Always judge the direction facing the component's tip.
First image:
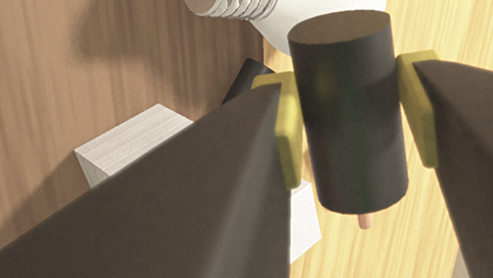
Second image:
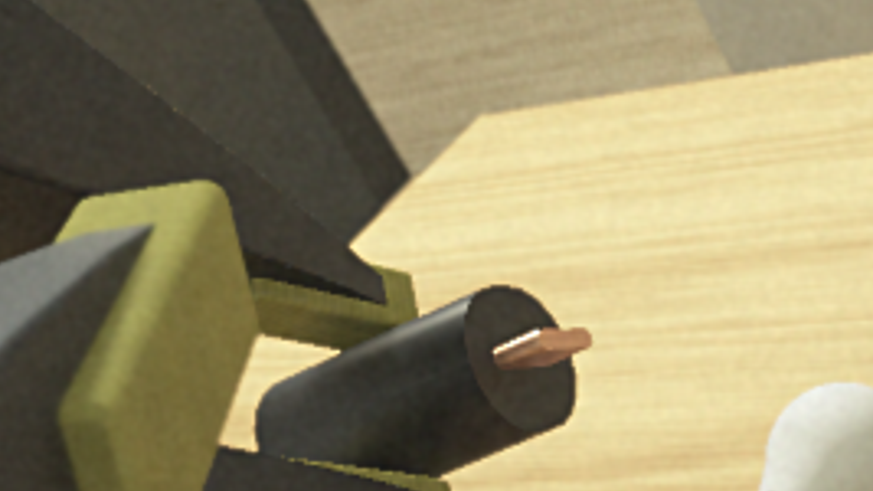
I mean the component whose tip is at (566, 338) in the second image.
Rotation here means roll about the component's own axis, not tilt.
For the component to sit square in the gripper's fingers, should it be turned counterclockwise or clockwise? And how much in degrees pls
clockwise, 11°
